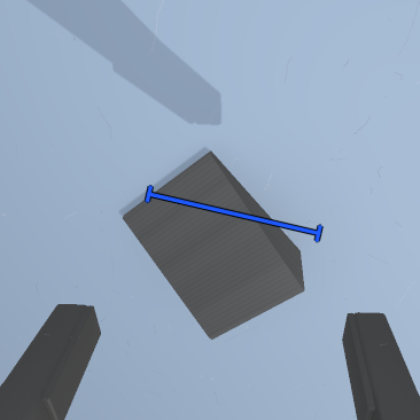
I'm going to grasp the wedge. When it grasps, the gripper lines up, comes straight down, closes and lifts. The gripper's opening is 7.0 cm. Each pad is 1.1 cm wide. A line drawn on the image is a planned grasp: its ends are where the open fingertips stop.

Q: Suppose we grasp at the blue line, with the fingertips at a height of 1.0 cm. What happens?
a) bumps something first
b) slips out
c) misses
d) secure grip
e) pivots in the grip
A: b
